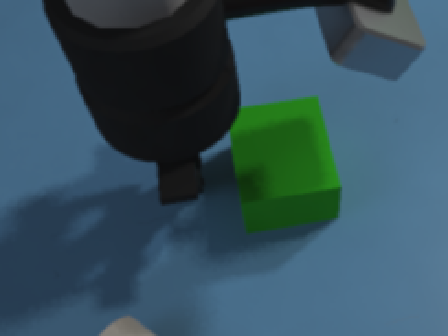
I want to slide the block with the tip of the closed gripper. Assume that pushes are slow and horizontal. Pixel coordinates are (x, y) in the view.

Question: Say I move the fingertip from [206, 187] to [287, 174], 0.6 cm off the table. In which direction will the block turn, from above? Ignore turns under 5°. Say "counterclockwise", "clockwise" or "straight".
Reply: straight
